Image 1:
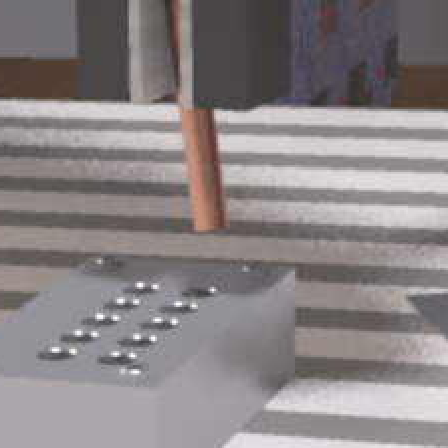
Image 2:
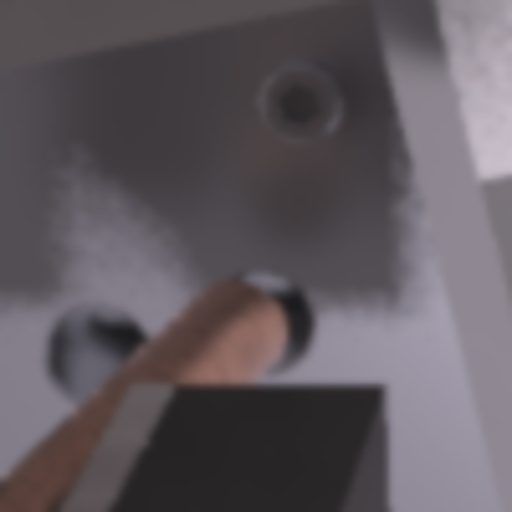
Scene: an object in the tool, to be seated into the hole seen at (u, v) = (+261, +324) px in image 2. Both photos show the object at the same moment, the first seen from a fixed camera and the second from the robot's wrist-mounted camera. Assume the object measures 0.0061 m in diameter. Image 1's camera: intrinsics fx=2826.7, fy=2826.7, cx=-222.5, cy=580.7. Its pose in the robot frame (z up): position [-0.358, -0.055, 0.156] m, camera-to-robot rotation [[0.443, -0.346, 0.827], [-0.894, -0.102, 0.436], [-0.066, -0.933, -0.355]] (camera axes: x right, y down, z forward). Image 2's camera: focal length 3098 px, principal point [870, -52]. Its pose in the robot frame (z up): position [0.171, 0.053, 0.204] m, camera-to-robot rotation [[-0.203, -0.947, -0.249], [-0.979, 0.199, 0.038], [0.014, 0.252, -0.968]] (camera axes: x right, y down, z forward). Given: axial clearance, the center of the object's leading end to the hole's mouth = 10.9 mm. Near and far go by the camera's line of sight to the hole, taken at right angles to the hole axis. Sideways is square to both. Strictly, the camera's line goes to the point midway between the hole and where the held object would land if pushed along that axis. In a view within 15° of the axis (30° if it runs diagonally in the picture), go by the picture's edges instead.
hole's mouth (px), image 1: [197, 292]
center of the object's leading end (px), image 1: [211, 227]
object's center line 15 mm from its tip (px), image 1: [200, 143]
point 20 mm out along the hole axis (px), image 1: [196, 181]
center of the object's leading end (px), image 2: [236, 328]
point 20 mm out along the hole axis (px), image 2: [198, 454]
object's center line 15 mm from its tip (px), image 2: [143, 421]
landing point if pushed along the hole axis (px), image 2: [268, 264]
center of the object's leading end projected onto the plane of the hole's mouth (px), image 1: [212, 287]
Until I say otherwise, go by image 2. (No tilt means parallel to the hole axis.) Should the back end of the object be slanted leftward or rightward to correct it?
It should be slanted rightward.
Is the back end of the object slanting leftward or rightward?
It slants leftward.
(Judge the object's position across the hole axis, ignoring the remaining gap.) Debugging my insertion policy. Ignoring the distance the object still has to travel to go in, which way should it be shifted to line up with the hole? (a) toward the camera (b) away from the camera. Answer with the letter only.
b
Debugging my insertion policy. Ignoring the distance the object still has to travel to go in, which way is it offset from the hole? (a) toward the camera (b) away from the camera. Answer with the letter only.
a
